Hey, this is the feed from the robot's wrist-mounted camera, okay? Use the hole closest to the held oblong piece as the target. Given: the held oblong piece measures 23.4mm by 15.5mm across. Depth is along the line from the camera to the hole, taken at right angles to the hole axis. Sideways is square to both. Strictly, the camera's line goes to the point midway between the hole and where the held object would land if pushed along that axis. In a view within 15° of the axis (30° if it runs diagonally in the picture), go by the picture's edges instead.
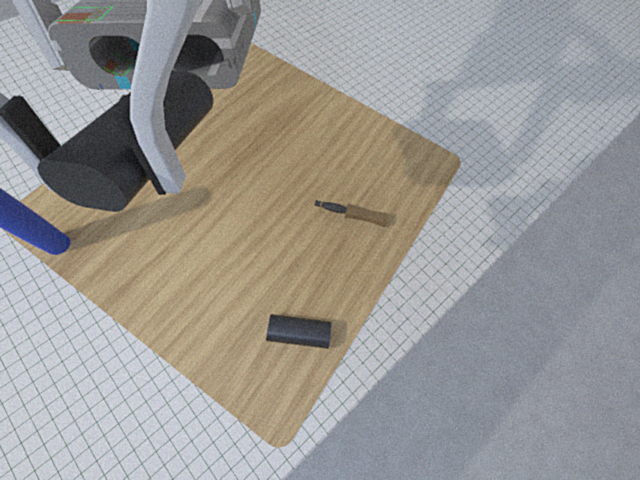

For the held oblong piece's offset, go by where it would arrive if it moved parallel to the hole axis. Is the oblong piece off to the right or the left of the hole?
It's off to the right.
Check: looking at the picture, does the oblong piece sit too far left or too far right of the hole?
Too far right
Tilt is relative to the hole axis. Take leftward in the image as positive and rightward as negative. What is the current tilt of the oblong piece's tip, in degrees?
-11°
